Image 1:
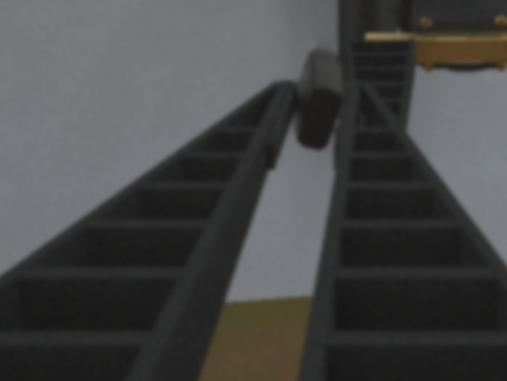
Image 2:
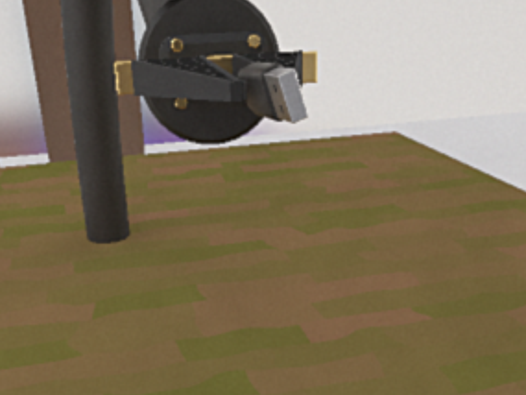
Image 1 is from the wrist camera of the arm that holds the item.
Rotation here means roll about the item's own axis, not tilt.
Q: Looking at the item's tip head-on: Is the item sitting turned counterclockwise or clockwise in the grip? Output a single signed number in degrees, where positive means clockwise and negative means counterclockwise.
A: -19

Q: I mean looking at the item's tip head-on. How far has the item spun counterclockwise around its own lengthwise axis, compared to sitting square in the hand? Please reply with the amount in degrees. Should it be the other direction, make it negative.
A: +19

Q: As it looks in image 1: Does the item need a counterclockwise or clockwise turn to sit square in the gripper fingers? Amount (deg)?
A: counterclockwise, 19 deg

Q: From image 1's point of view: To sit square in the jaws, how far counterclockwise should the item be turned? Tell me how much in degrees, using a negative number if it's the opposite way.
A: +19
